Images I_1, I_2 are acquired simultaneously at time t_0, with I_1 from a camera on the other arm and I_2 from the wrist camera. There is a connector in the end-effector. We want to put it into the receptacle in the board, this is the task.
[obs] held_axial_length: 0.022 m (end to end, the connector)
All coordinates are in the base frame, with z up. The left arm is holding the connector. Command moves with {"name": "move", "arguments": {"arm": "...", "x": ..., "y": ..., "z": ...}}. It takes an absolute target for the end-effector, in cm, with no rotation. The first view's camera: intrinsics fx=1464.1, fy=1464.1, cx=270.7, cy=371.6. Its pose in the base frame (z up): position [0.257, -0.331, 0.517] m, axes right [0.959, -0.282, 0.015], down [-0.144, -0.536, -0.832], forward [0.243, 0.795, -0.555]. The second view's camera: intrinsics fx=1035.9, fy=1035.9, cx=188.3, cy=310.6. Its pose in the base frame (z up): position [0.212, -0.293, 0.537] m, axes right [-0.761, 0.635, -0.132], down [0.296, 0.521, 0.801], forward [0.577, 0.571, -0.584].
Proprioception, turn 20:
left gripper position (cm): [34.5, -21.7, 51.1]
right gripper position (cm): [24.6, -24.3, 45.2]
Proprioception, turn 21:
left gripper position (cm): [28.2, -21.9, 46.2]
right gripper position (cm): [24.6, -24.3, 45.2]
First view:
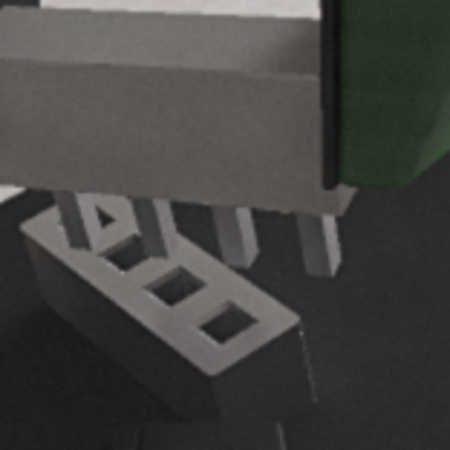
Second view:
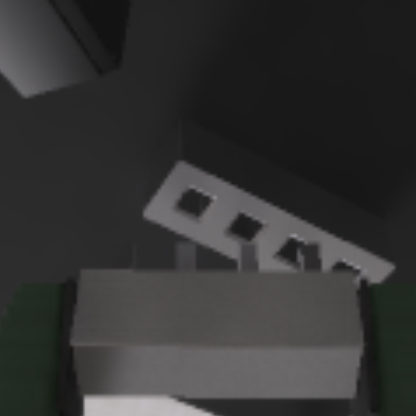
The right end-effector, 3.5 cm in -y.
{"name": "move", "arguments": {"arm": "right", "x": 24.6, "y": -27.8, "z": 45.2}}
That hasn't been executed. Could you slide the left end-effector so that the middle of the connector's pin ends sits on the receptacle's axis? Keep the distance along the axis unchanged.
{"name": "move", "arguments": {"arm": "left", "x": 27.8, "y": -21.3, "z": 46.2}}
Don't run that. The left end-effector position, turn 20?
[34.5, -21.7, 51.1]
